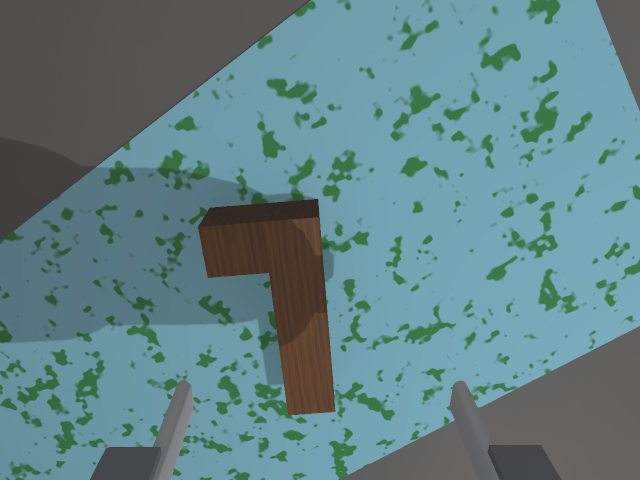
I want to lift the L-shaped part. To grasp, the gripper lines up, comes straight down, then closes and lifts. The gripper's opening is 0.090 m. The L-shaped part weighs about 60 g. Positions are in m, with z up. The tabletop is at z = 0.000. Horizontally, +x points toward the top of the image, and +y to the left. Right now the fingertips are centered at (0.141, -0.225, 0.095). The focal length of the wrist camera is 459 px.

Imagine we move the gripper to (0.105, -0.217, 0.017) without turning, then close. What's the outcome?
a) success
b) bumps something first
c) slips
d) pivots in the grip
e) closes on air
a
